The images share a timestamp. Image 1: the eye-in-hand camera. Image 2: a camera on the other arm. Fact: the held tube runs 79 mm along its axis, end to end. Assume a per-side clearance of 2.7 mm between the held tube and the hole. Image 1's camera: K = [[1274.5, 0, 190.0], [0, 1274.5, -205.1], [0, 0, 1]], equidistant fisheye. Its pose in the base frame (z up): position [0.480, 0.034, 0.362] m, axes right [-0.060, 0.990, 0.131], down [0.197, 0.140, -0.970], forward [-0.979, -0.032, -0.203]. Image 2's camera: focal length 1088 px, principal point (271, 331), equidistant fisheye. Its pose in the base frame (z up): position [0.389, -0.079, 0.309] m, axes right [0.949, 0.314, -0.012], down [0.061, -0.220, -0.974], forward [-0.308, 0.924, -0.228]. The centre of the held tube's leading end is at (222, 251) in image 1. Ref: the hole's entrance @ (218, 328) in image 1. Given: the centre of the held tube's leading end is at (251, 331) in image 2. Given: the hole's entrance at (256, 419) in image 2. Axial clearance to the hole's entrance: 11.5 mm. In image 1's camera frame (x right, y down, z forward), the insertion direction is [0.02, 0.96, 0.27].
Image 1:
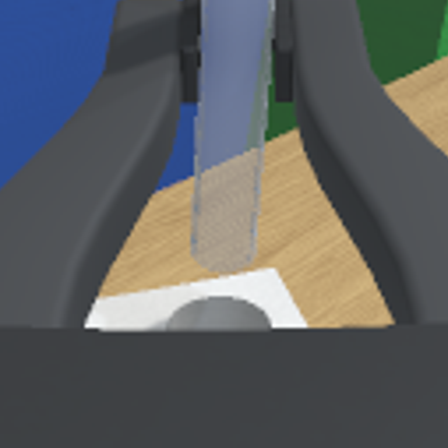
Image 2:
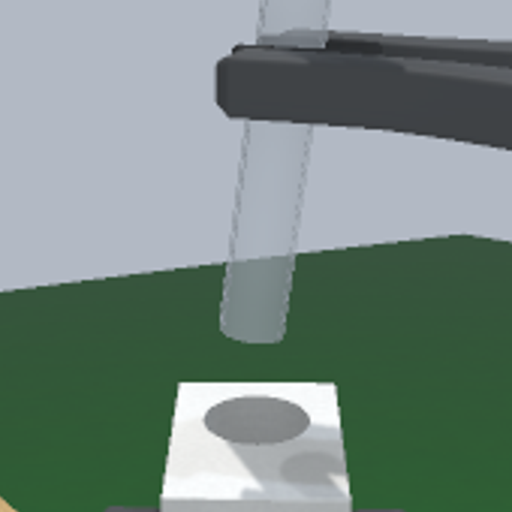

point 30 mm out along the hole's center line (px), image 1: (215, 125)
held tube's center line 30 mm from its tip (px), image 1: (235, 46)
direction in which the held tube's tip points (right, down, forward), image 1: [-0.03, 0.93, 0.37]
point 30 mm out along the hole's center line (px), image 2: (259, 183)
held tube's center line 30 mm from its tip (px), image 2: (284, 84)
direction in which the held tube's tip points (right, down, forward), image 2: [-0.13, 0.92, 0.36]
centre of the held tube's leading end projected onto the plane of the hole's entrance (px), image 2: (250, 415)
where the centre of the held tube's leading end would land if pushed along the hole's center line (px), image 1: (224, 323)
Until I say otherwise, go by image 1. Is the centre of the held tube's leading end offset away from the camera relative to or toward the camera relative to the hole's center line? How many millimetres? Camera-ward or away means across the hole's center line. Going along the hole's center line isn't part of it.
away, 1 mm
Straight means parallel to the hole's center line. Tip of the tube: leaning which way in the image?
Left
